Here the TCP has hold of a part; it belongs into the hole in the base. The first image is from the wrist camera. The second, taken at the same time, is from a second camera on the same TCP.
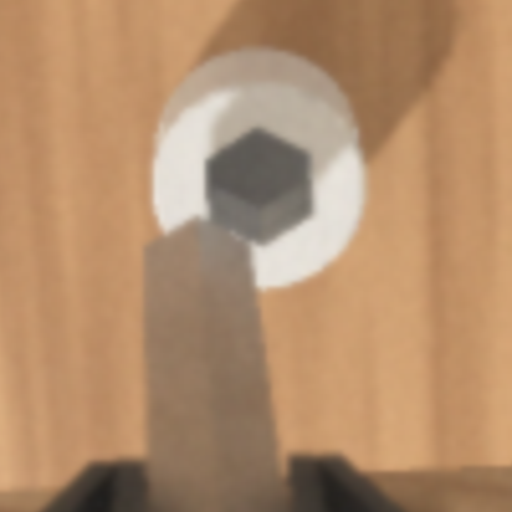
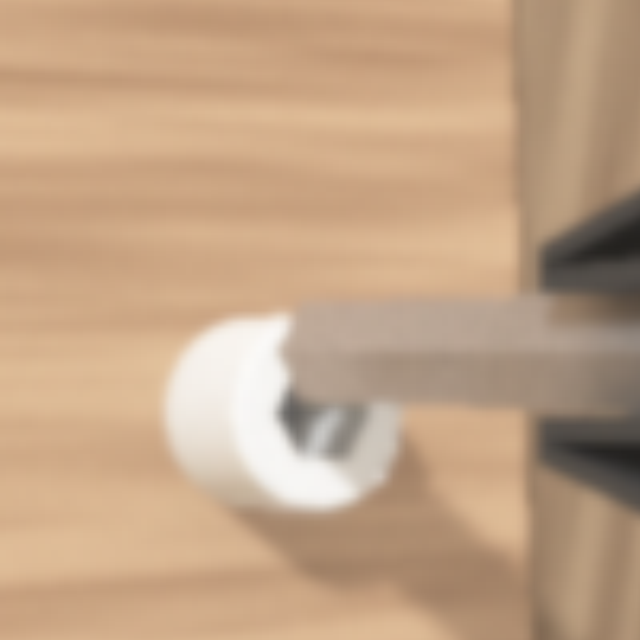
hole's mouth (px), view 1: [259, 187]
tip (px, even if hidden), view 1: [197, 271]
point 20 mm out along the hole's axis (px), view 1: [264, 269]
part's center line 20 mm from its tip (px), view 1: [205, 382]
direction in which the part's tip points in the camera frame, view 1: [-0.04, -0.39, 0.92]
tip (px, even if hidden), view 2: [322, 351]
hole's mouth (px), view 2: [322, 412]
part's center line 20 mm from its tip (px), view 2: [456, 352]
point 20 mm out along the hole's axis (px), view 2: [464, 409]
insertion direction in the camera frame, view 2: [-0.63, 0.01, 0.78]
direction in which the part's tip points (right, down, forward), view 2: [-0.58, -0.02, 0.81]
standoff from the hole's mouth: 6.8 mm
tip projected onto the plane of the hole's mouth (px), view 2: [277, 354]
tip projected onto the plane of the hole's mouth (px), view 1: [198, 243]
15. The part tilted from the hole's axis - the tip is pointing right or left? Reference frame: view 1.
left
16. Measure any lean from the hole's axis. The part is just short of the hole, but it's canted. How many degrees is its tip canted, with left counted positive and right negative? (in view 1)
+1.9°
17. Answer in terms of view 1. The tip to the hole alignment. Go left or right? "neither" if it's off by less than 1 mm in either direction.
right
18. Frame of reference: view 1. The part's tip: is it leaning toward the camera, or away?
toward
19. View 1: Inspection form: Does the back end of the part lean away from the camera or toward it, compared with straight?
The back end leans 3.3° away from the camera.
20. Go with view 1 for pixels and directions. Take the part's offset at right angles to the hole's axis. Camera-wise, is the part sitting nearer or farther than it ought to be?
farther
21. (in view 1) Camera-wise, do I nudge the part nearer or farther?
nearer
